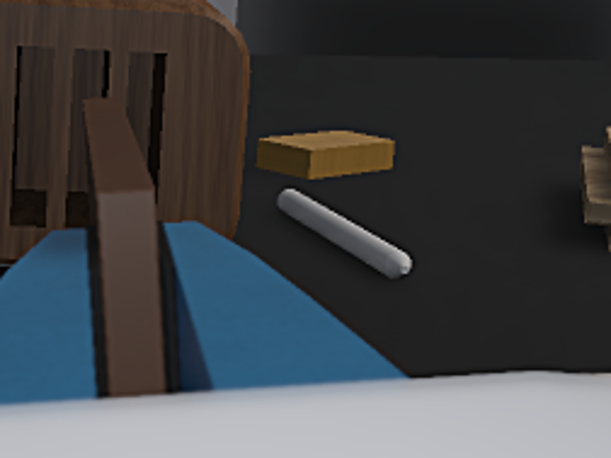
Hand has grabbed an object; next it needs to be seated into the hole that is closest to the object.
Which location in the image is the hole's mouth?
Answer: (87, 140)
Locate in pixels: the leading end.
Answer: (107, 203)
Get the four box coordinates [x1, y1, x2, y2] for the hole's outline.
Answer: [64, 48, 110, 230]
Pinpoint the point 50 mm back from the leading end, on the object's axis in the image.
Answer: (120, 277)
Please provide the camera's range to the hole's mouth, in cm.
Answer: 26.9 cm
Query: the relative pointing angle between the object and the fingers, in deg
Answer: 2°
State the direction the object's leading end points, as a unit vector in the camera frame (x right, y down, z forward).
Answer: [-0.03, -0.17, 0.99]
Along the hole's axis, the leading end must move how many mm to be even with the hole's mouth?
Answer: Can't tell exactly when looking along the axis: roughly 31 to 59 mm. A side view would settle it.
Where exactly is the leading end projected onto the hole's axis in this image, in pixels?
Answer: (92, 195)
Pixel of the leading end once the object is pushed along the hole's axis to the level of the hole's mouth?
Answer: (99, 147)
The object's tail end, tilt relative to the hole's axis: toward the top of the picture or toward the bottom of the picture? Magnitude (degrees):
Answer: Up, 2°
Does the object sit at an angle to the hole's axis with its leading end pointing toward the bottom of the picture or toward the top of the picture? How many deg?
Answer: Down, 2°
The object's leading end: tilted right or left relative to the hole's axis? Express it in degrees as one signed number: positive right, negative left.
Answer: 0
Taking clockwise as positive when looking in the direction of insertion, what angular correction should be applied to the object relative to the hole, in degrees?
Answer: 7°
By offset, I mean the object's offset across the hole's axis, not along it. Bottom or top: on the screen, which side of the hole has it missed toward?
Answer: bottom
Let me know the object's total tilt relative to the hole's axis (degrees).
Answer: 2°
